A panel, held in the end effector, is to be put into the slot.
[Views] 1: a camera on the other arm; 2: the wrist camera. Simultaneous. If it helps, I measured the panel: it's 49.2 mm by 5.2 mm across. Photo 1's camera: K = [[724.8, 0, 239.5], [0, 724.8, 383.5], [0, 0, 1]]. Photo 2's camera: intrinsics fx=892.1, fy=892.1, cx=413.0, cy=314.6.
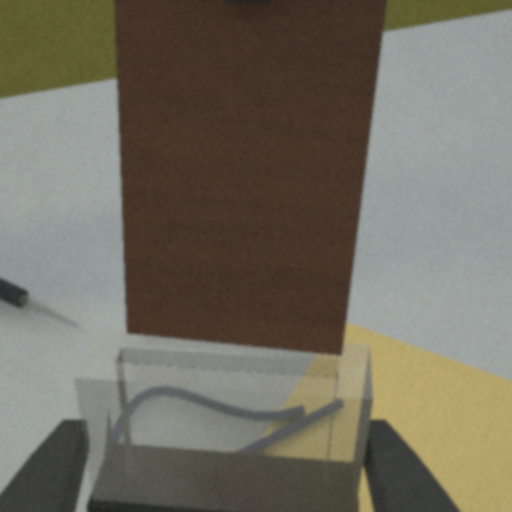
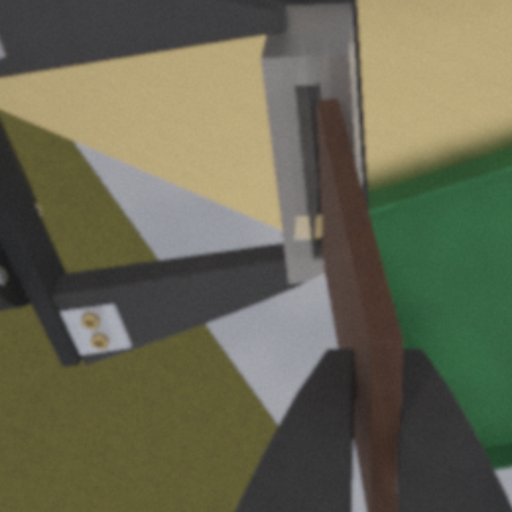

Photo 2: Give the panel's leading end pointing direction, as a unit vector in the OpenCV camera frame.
[-0.18, -0.60, 0.78]
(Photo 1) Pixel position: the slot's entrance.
[226, 360]
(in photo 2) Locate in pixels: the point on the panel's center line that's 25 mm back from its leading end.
[341, 241]
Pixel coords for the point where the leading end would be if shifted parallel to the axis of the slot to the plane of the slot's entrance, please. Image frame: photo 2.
[330, 182]
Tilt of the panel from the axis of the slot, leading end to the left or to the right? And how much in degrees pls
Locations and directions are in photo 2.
8° left
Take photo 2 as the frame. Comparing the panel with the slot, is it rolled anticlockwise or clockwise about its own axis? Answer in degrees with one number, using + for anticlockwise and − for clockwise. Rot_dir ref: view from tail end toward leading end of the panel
-3
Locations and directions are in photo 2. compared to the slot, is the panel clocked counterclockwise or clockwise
clockwise
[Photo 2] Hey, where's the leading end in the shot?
[330, 188]
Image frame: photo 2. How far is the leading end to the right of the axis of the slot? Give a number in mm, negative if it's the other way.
3.7
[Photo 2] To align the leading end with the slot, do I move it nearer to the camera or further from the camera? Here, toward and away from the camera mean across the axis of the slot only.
nearer
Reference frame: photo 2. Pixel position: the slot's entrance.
[316, 178]
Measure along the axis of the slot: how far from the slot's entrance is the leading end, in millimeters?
3.2 mm
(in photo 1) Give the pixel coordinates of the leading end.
[234, 340]
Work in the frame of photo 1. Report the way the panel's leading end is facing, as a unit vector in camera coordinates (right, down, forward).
[-0.04, 0.87, 0.49]
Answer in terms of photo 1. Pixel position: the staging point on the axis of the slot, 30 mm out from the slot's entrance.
[227, 239]
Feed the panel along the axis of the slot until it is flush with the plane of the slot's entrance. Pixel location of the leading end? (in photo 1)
[234, 351]
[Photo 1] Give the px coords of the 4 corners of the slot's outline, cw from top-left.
[121, 345], [338, 360], [338, 376], [115, 360]
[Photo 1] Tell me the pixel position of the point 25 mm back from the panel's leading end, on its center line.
[238, 233]
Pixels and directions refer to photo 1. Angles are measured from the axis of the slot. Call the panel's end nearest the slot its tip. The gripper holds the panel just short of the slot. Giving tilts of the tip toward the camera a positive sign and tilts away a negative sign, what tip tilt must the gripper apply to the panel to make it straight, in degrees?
-8°
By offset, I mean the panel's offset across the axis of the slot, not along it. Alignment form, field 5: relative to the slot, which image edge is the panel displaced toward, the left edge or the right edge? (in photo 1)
Right edge
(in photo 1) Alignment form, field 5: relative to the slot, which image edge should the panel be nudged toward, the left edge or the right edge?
Left edge
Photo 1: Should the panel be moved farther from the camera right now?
No
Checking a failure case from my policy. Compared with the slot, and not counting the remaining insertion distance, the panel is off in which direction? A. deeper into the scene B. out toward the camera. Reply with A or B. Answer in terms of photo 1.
A
